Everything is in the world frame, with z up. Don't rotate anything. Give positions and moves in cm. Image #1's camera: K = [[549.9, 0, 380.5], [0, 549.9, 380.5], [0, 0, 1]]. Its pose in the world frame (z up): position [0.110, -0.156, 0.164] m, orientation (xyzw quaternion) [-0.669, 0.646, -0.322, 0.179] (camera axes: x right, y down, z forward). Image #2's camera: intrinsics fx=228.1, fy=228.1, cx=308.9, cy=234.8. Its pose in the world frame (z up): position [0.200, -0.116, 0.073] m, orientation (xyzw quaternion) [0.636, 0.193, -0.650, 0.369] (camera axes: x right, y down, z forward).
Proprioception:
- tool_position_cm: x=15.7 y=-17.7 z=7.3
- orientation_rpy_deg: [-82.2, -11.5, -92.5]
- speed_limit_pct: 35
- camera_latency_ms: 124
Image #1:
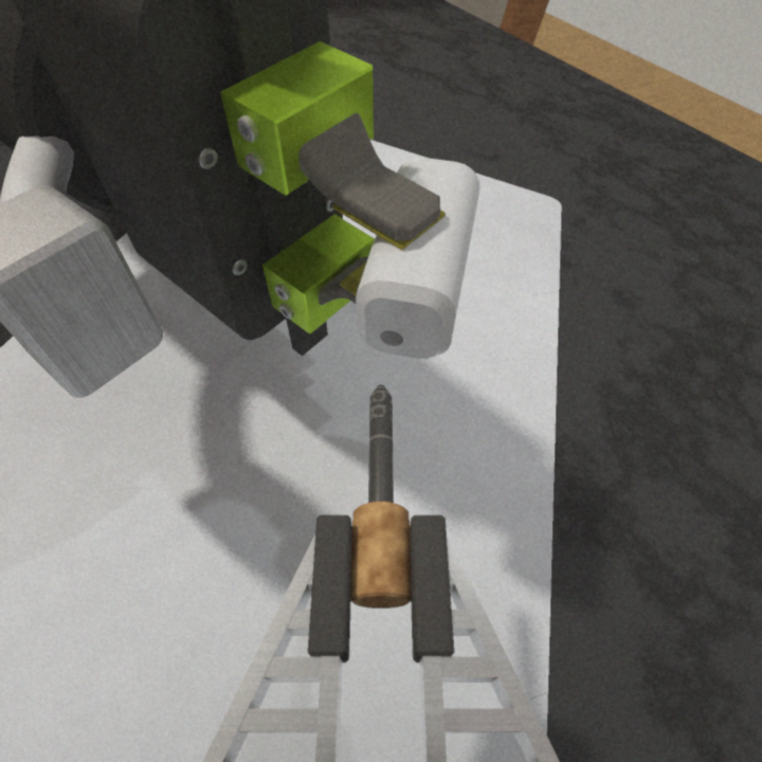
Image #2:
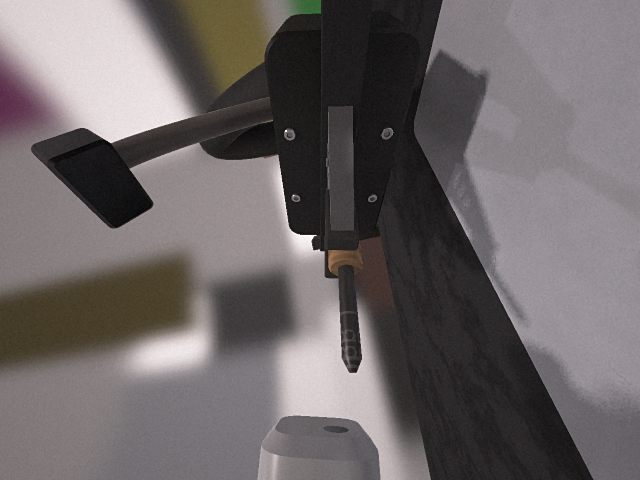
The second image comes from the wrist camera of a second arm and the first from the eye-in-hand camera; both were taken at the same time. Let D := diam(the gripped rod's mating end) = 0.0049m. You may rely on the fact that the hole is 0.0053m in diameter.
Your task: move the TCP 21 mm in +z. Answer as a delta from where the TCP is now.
x=0.0 y=0.0 z=2.1
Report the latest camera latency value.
124 ms
